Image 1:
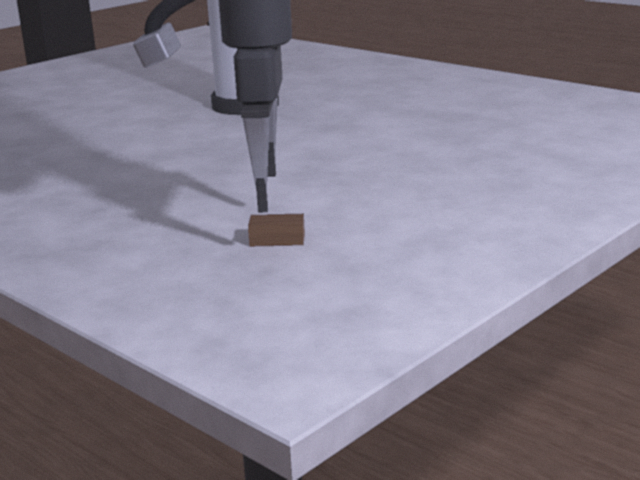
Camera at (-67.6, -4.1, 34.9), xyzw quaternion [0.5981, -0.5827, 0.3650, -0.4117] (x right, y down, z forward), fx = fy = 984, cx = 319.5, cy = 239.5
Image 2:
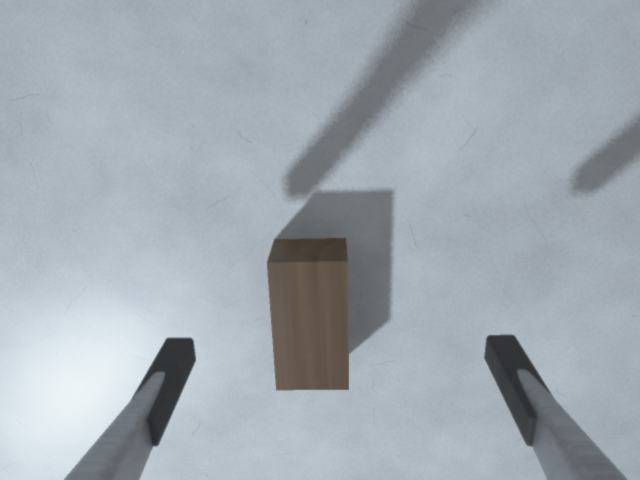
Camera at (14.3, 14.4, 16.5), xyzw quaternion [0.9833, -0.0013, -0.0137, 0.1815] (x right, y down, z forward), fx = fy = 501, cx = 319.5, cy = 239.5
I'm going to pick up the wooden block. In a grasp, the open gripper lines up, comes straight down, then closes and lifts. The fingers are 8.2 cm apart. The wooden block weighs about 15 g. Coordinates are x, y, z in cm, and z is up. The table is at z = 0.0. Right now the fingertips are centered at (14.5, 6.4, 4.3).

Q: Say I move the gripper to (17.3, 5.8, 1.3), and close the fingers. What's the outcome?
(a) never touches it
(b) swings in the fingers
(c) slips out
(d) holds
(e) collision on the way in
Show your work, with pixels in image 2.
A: Open fingertips: (302, 316) and (542, 314)
Their height above the table: 1.3 cm
Way in: a finger hits the wooden block at (277, 319).
Answer: e

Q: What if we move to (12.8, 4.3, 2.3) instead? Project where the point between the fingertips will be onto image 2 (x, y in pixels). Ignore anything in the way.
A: (289, 369)
